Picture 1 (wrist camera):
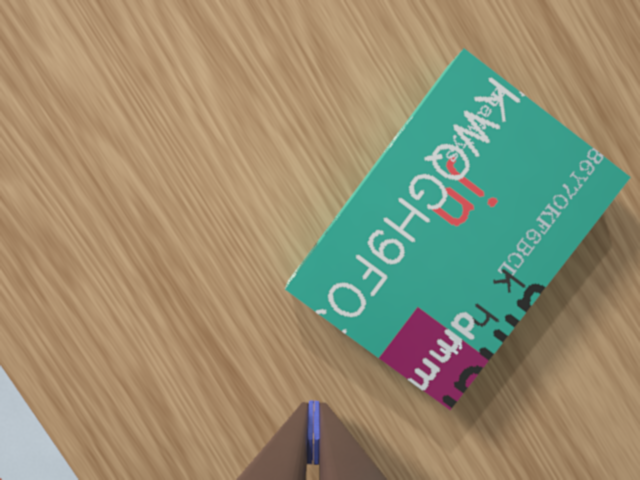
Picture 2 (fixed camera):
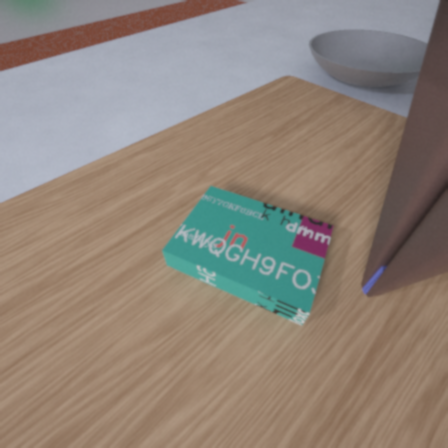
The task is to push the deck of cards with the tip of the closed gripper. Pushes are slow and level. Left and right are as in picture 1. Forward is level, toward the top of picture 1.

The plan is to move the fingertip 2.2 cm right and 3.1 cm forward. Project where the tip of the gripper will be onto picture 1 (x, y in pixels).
(384, 315)

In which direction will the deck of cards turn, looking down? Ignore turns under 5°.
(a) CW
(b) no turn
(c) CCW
b

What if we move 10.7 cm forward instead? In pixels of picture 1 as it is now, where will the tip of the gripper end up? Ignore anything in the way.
(313, 66)

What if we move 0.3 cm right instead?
(324, 411)
